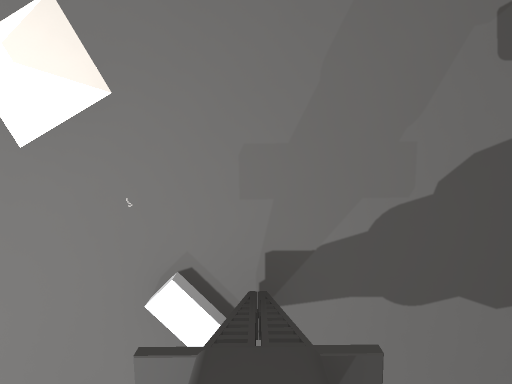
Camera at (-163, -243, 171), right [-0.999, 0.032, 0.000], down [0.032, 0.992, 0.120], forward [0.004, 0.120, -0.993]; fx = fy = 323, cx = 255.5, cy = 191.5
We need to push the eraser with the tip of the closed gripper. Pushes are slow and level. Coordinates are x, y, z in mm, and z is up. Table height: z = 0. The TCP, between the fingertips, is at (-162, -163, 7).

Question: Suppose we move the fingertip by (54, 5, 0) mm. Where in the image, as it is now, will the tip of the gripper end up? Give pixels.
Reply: (156, 315)

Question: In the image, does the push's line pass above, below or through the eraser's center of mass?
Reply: Above it

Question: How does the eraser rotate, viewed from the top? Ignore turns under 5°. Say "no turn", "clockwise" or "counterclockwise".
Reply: counterclockwise
